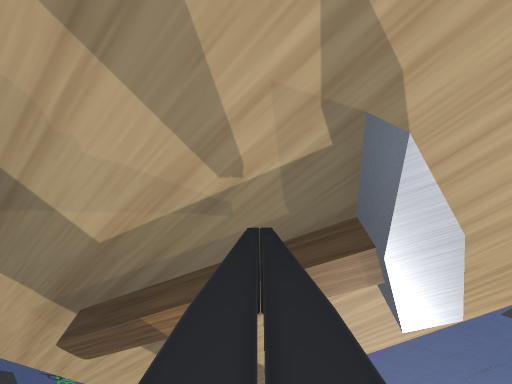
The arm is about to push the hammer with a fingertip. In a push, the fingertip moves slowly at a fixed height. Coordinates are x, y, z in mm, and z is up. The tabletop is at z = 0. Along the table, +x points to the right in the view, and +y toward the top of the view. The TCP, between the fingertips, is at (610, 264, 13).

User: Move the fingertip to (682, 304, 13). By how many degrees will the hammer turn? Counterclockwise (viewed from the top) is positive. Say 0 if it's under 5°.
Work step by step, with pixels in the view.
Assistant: The push goes from (259, 233) to (485, 139).
In the view, it goes mostly right.
The center of mass is at (379, 256).
The push's line passes above the center of mass.
Pushing right, above the center of mass, turns it clockwise.
Answer: -35

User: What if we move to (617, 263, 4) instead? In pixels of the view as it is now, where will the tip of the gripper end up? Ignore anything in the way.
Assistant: (274, 222)

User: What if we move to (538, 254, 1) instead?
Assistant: (112, 232)

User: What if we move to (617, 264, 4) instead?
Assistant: (274, 220)
